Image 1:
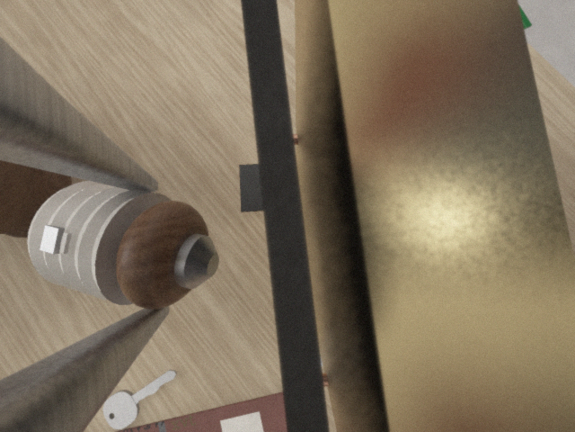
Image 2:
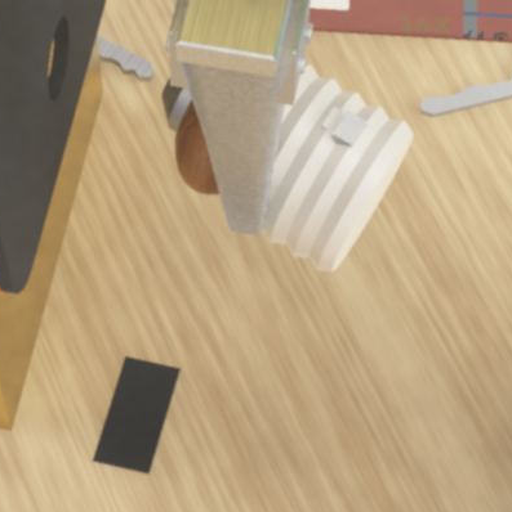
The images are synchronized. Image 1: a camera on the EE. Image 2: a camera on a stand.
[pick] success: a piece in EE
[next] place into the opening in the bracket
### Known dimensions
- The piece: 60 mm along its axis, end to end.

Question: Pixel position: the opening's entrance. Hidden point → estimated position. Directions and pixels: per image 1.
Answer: [289, 253]
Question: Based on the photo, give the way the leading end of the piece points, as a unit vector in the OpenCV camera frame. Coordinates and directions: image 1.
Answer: [0.96, 0.19, -0.22]
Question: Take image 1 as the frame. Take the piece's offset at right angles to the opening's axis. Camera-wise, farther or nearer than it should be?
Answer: Farther
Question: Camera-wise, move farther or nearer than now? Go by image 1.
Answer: Nearer
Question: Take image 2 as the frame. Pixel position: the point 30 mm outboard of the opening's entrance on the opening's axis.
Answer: [175, 78]
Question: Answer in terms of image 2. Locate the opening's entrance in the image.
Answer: [58, 59]
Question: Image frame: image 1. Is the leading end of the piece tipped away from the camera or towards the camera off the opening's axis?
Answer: towards
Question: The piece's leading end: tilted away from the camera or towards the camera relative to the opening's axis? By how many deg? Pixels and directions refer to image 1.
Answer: 9.0 degrees towards
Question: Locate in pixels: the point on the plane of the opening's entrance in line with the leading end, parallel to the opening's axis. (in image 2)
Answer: [61, 65]
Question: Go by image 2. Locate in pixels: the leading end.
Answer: [170, 83]
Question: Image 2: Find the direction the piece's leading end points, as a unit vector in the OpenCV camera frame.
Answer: [-0.86, -0.51, 0.02]
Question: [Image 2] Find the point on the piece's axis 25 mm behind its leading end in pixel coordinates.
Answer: [254, 133]
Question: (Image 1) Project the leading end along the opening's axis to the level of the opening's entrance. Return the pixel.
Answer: [290, 256]
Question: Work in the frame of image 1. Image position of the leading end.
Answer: [213, 265]
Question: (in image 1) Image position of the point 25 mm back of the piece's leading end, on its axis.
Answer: [155, 250]
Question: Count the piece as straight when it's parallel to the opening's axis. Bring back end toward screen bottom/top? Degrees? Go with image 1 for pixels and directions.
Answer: Toward screen bottom, 19.3°
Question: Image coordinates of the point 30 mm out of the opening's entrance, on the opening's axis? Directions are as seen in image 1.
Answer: [204, 263]
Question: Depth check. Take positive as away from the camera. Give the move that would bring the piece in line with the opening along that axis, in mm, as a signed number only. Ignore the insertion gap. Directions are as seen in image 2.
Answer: -3.8
